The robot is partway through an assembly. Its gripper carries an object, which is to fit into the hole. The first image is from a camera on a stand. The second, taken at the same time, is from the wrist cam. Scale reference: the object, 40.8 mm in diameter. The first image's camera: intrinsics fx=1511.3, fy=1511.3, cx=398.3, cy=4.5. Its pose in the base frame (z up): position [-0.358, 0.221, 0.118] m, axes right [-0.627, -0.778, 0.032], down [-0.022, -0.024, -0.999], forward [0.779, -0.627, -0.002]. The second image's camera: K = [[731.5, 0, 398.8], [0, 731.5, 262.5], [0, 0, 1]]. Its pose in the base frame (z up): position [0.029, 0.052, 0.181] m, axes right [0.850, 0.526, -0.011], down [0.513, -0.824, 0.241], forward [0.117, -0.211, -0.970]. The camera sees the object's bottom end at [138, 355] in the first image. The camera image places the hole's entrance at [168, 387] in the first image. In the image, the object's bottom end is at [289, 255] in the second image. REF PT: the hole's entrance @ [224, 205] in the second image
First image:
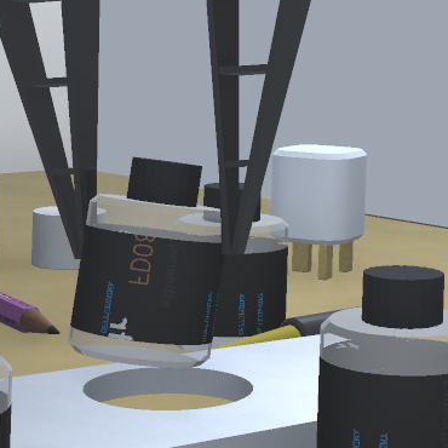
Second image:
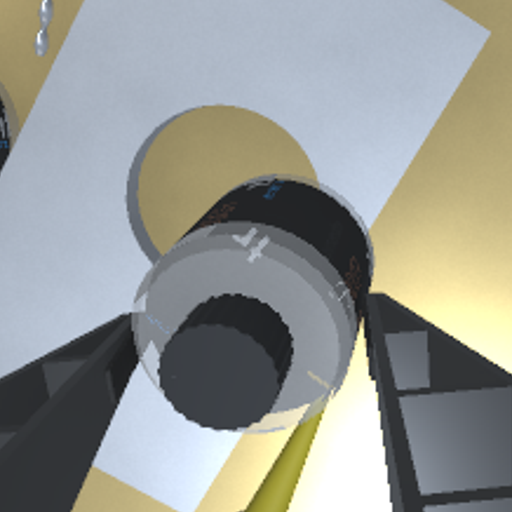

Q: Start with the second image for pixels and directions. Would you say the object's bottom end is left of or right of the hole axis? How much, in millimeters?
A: Right, 15.9 mm
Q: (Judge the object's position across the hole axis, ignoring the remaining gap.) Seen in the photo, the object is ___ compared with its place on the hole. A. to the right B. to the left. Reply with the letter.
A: A
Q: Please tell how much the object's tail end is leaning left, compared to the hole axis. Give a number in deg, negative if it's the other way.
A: 3
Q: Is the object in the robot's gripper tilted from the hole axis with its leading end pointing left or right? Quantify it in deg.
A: Right, 3°
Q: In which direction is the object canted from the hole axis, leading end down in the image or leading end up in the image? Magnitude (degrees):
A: Up, 8°
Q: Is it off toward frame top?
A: No
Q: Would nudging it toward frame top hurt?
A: No
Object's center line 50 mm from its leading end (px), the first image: [164, 182]
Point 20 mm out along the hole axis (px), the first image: [171, 315]
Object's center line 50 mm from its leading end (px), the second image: [229, 360]
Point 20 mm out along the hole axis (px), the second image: [201, 220]
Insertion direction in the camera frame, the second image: [0.01, -0.24, 0.97]
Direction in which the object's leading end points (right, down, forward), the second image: [0.07, -0.37, 0.93]
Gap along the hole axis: 4.7 mm
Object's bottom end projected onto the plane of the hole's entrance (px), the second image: [292, 250]
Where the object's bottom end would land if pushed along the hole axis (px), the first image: [137, 372]
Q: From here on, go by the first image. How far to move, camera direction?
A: 17.4 mm toward the camera.
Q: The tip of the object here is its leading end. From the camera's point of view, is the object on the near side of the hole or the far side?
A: The far side.
